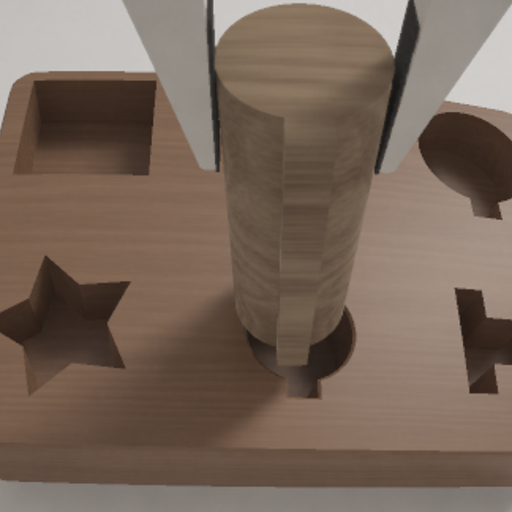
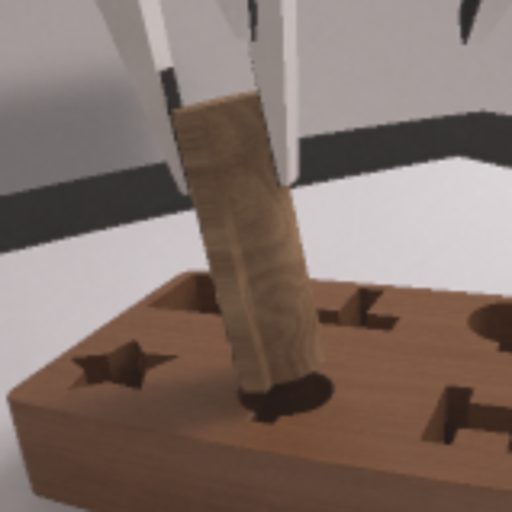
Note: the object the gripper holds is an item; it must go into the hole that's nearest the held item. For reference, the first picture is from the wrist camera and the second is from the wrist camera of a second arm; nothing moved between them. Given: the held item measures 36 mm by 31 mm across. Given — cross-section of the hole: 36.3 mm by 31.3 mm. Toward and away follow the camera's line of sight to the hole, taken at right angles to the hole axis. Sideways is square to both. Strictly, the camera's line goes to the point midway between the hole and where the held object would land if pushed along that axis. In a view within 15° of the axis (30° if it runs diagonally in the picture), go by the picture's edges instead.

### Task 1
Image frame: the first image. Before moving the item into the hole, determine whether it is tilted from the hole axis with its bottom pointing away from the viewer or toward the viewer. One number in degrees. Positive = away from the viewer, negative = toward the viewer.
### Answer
4

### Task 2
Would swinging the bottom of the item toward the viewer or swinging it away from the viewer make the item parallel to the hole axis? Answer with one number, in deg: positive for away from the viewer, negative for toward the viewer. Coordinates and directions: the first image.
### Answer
-4

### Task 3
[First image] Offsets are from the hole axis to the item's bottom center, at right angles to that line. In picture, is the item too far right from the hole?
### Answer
No

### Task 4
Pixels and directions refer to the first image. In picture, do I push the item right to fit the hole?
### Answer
Yes

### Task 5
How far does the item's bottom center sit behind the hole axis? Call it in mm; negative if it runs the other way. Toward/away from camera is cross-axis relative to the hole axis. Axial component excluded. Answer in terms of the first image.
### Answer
4

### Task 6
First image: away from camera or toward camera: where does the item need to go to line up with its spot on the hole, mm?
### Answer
toward camera, 4 mm

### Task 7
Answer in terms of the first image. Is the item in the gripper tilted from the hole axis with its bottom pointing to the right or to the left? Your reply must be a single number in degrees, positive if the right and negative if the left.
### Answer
7

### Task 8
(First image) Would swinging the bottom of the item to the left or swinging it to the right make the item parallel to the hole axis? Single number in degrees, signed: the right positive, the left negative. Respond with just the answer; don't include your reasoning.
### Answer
-7
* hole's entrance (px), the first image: (300, 329)
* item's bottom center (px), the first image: (289, 298)
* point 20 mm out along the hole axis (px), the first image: (315, 296)
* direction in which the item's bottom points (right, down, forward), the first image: [0.03, 0.31, 0.95]
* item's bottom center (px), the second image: (280, 364)
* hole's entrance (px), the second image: (285, 390)
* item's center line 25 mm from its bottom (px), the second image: (264, 296)
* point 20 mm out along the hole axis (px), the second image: (281, 337)
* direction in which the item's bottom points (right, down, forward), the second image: [0.20, 0.92, 0.34]
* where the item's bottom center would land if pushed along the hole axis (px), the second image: (282, 380)
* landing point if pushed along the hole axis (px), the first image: (286, 309)

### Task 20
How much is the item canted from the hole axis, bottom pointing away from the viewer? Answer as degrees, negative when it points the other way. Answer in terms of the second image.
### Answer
-3

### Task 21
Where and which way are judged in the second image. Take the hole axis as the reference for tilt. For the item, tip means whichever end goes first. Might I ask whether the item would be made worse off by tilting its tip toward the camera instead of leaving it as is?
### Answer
Yes
